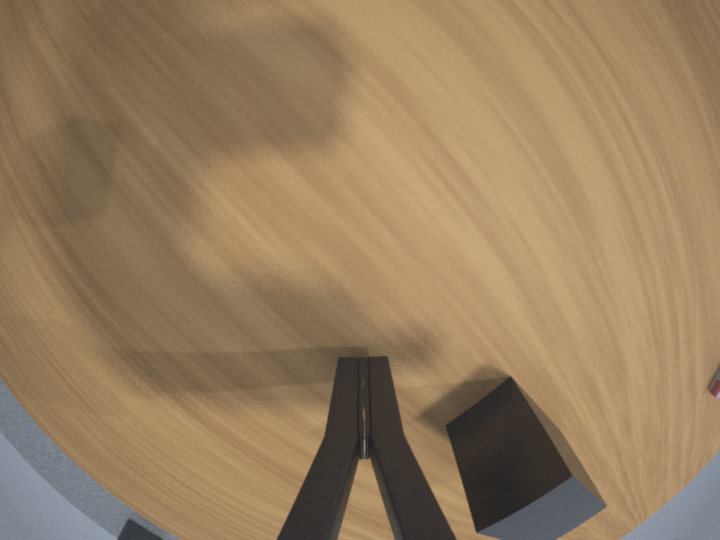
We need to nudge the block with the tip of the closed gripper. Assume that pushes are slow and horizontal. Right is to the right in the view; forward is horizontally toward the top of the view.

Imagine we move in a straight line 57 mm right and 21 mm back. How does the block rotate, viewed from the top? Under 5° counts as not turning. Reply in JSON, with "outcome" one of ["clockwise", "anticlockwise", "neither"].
{"outcome": "clockwise"}

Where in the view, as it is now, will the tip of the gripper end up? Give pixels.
(506, 405)

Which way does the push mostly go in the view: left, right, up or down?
right

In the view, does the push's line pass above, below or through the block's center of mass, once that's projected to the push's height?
Above it
